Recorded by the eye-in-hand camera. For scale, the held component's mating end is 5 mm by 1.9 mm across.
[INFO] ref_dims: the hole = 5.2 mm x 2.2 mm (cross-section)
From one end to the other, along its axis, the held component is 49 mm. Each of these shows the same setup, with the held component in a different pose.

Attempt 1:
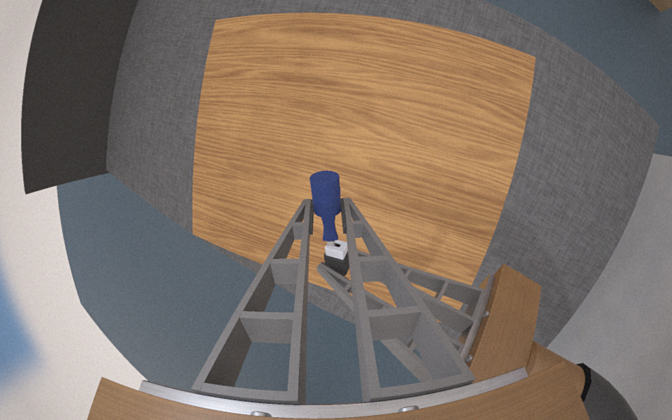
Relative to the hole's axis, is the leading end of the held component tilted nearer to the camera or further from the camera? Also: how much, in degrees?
0.0 degrees
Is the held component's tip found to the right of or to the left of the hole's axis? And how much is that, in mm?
3 mm left
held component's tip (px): (331, 244)
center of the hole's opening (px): (336, 244)

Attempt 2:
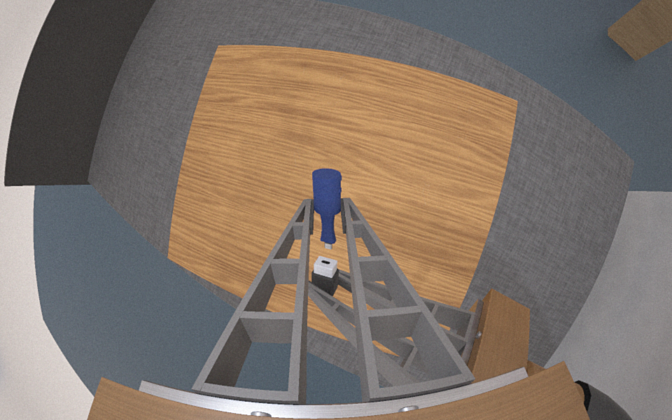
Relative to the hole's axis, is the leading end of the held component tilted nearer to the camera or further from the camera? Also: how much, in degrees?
4.1 degrees further
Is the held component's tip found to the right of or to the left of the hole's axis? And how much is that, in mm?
1 mm right
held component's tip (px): (328, 247)
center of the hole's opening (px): (325, 262)

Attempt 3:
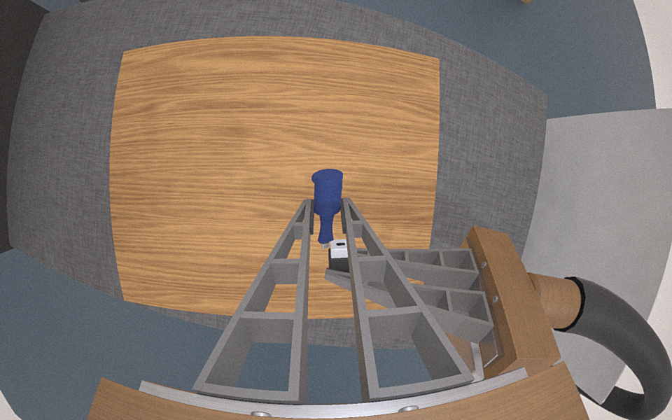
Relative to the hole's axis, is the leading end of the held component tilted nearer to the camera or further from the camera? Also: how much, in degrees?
1.3 degrees further
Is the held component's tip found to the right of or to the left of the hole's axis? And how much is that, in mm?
9 mm left
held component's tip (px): (325, 247)
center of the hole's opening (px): (340, 244)
